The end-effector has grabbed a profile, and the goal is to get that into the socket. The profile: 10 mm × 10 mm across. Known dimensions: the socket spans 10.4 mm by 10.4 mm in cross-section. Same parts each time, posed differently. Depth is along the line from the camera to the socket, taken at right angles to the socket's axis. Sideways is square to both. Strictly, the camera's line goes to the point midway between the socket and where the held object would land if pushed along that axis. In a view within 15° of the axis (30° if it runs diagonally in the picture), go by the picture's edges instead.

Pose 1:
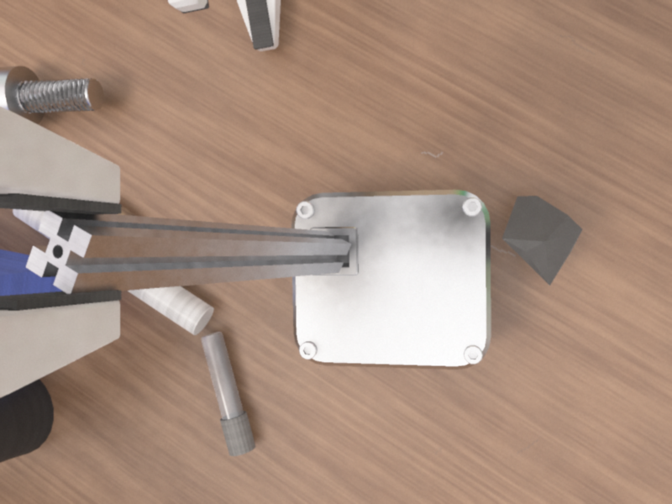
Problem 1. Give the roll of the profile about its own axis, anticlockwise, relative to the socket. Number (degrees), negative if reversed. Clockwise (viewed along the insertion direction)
-25

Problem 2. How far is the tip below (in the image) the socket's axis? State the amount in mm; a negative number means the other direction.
0.0

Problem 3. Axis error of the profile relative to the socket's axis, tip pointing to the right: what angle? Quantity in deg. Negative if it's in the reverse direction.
+11

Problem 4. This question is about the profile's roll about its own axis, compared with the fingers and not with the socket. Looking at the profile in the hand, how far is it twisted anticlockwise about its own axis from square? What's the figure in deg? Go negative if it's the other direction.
-25

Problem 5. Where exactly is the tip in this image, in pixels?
(331, 251)

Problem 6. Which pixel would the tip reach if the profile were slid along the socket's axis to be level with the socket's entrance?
(333, 251)

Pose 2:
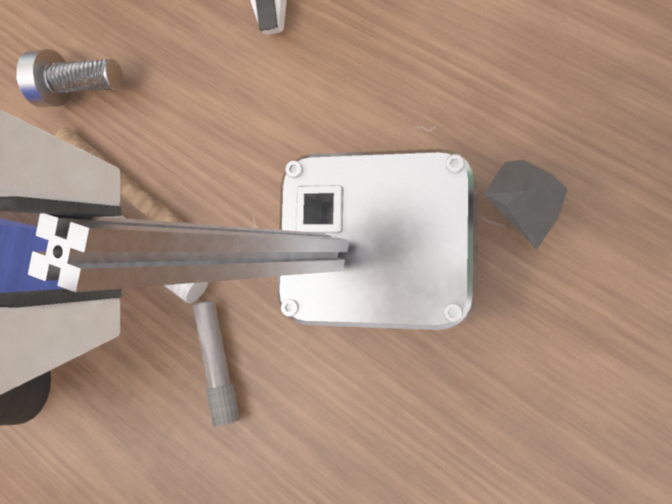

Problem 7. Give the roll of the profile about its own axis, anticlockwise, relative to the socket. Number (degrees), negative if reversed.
-15

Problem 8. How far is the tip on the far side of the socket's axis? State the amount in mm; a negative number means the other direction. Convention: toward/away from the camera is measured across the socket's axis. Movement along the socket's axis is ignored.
-10.3

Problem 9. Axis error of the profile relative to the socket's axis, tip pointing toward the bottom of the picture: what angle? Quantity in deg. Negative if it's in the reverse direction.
-6

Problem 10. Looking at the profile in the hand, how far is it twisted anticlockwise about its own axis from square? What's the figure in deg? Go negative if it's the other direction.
-15

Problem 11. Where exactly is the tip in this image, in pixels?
(331, 251)

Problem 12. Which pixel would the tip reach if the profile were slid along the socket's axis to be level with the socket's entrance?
(334, 252)

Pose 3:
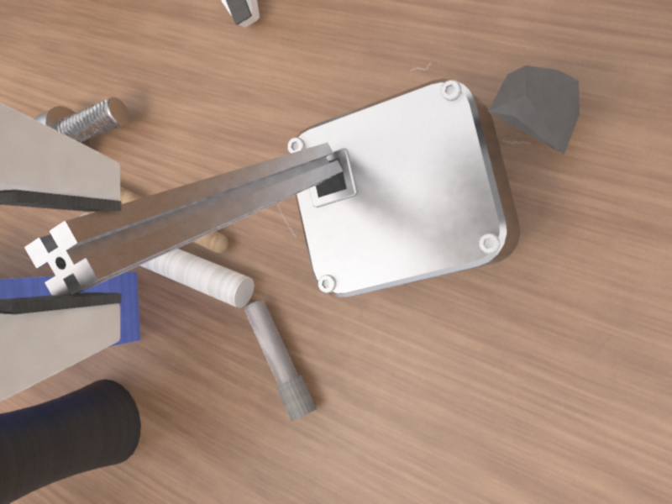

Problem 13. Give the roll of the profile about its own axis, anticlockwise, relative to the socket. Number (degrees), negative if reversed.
+10

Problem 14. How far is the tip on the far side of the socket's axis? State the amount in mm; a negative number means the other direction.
+1.9

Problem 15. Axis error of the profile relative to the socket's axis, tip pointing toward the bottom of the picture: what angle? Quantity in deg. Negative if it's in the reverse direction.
-13

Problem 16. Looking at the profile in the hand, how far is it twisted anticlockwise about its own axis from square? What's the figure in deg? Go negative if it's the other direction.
+24

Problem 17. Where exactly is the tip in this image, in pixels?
(322, 163)

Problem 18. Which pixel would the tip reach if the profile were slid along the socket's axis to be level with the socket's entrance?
(326, 164)

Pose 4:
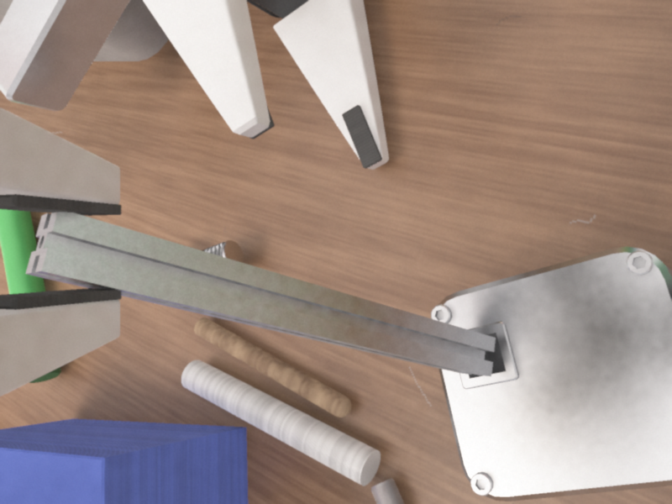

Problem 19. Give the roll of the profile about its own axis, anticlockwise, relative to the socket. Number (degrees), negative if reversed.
-16

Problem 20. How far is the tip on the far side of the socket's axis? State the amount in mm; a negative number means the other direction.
-0.1

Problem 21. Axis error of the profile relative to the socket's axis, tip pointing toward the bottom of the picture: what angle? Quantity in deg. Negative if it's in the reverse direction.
+14

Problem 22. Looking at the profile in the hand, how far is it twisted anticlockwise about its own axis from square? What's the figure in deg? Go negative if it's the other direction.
+4

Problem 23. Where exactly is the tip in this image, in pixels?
(477, 355)

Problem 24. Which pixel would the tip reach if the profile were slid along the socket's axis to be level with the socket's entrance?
(482, 355)

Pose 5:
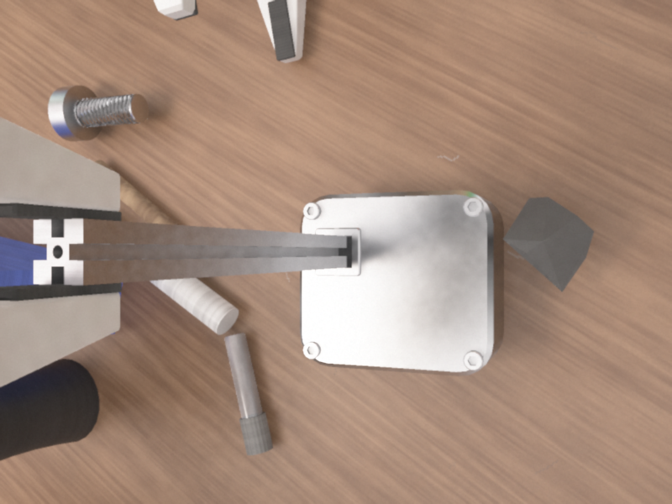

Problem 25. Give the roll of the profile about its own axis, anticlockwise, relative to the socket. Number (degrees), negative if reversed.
0

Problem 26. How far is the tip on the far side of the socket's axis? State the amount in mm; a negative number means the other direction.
0.0

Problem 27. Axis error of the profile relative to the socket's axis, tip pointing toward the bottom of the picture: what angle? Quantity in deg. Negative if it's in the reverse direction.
0

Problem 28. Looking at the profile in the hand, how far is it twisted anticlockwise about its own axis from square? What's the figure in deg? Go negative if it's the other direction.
0

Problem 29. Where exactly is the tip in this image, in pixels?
(331, 252)

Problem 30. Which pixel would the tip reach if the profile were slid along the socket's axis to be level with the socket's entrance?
(336, 252)

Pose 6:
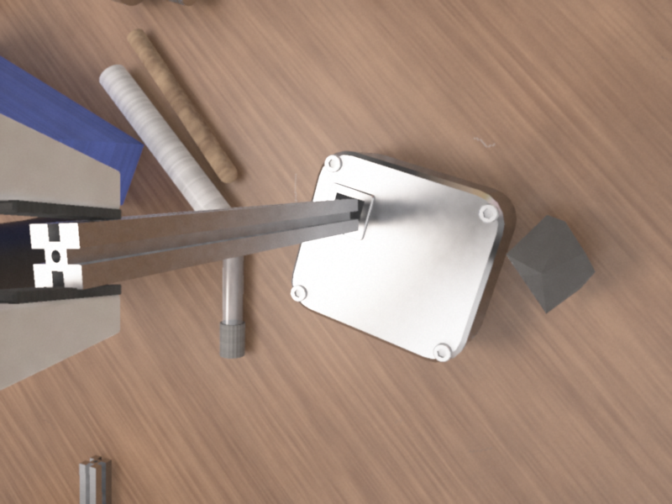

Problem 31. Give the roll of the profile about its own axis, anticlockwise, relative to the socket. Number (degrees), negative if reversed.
+19

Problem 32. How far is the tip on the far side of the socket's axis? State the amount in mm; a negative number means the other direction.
-2.0

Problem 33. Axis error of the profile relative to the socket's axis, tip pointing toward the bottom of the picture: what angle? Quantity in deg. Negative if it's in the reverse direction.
0

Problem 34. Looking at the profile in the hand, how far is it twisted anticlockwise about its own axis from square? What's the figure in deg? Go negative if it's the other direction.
0

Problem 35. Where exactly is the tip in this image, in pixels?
(343, 215)

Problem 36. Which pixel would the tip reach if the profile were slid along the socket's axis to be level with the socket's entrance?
(352, 214)

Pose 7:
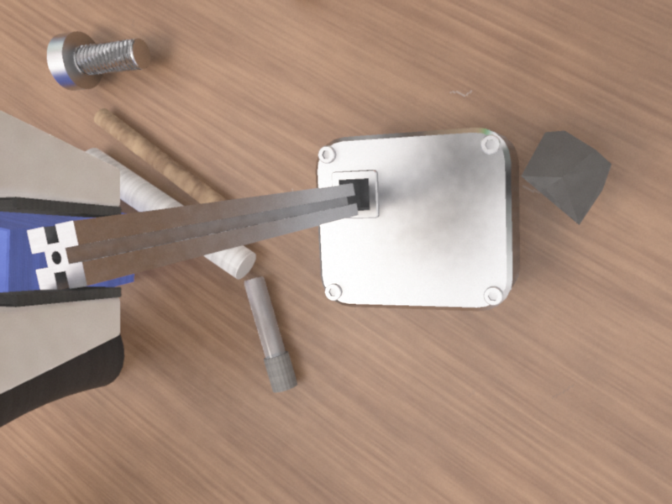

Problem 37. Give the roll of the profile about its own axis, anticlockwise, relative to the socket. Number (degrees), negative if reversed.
+8

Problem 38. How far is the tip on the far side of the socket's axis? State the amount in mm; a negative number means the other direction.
+1.4

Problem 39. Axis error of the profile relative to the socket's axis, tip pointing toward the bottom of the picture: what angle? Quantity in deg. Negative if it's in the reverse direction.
-1

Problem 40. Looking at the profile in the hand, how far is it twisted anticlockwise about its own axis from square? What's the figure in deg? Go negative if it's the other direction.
+8

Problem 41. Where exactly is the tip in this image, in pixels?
(341, 201)

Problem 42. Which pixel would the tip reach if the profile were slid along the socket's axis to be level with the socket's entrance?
(350, 200)
